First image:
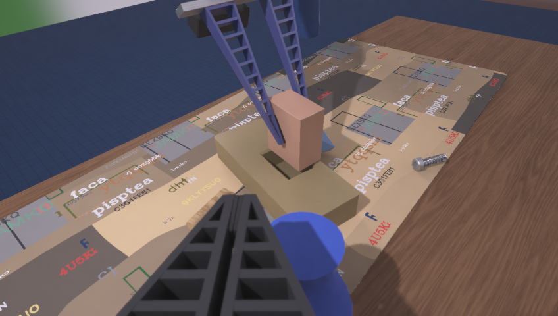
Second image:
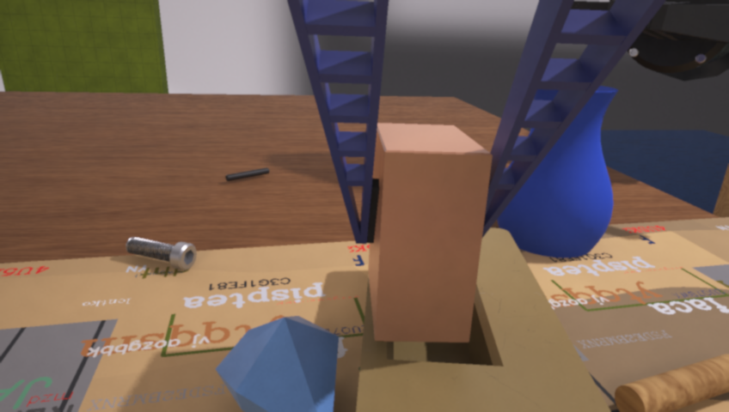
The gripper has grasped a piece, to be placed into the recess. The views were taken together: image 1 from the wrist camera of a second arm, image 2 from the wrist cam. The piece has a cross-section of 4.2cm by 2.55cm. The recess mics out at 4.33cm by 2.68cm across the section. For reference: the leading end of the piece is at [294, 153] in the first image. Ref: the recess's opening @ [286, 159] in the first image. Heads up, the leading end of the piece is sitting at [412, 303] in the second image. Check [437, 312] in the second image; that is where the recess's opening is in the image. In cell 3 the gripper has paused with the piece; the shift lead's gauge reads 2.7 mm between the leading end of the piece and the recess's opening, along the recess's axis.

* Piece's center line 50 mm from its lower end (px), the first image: [294, 105]
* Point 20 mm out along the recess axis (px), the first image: [286, 141]
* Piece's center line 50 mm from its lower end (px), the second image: [424, 144]
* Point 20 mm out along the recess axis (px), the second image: [442, 255]
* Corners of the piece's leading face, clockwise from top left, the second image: [369, 272], [439, 274], [466, 342], [376, 341]
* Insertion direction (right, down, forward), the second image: [-0.03, 0.93, 0.36]
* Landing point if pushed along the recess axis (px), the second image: [411, 310]
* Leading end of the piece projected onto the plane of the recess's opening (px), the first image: [294, 156]
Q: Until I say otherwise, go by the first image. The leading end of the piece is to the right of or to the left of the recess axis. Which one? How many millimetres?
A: Right, 6.8 mm
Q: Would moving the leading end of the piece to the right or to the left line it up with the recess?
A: Left
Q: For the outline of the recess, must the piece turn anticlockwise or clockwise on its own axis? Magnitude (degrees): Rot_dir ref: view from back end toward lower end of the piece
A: Clockwise, 5 degrees
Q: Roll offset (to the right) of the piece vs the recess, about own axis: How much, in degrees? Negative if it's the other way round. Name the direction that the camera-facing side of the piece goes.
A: 5
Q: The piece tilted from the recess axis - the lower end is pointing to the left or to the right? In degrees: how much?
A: Left, 1 degree
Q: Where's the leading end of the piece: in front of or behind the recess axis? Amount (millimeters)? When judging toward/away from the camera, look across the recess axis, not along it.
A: Behind, 4.1 mm
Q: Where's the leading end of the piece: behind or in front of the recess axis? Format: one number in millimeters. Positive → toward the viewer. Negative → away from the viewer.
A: -4.1
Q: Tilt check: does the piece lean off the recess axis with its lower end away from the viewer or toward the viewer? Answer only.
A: Away
